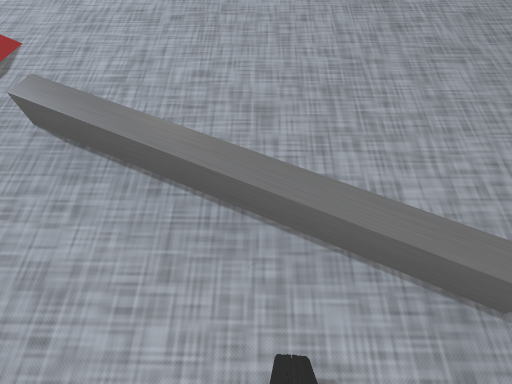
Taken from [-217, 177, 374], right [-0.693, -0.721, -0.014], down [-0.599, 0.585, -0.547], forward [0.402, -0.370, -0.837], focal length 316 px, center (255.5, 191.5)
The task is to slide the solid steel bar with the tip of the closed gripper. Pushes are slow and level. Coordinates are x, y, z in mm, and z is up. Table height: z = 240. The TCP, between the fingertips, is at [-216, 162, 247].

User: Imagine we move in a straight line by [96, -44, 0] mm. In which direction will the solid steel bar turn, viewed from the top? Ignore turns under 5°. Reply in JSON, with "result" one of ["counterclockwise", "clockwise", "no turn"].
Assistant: {"result": "no turn"}
